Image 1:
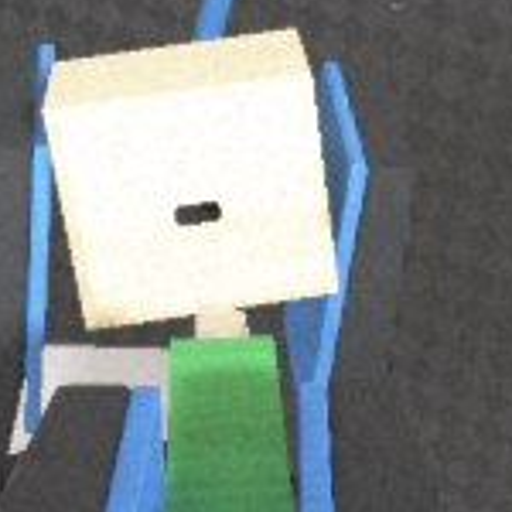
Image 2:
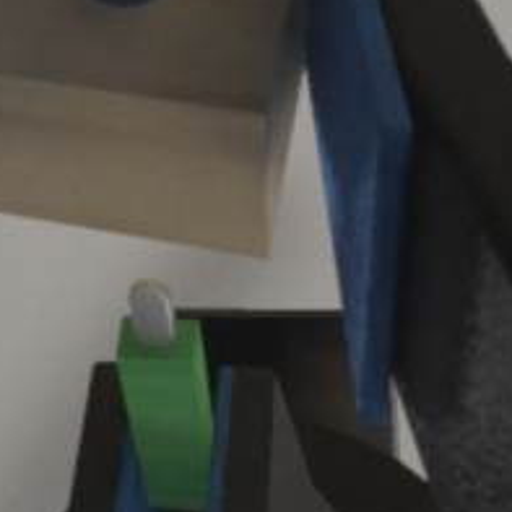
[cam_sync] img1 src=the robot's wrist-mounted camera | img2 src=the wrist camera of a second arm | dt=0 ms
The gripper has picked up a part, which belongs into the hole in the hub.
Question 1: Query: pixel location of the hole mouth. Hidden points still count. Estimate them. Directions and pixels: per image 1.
[197, 213]
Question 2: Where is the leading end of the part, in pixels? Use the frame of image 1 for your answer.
[220, 313]
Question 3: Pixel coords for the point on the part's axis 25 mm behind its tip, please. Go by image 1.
[227, 474]
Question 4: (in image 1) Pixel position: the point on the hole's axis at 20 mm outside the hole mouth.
[205, 311]
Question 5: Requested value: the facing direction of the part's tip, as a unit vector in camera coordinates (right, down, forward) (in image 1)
[-0.09, -0.36, 0.93]
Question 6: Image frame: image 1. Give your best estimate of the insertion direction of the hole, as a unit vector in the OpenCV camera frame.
[-0.11, -0.40, 0.91]
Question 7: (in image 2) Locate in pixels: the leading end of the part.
[147, 284]
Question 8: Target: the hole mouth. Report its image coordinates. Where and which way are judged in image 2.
[144, 130]
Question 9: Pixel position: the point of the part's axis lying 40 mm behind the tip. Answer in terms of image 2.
[186, 493]
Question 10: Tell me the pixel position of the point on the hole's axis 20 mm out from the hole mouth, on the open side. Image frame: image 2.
[161, 283]
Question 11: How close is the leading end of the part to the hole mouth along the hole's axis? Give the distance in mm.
20 mm
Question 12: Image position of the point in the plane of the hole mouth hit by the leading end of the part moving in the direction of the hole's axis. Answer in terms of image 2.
[129, 134]
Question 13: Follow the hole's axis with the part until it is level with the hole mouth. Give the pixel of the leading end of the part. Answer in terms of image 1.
[211, 218]
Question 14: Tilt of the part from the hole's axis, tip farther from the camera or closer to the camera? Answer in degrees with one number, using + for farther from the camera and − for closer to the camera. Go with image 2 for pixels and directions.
-2
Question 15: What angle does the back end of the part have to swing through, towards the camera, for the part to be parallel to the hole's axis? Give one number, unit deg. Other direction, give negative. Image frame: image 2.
2
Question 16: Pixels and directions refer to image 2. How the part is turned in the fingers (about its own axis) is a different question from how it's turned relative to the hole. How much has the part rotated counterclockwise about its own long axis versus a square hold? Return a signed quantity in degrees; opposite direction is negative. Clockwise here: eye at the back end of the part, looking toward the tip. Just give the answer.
0
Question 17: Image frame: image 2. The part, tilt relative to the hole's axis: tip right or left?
Left
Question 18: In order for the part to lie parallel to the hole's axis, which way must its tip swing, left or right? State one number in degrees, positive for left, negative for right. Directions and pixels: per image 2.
-2
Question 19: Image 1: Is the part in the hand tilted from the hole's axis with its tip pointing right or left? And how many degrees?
Right, 1°
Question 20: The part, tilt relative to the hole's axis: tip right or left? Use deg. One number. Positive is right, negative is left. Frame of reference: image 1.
1
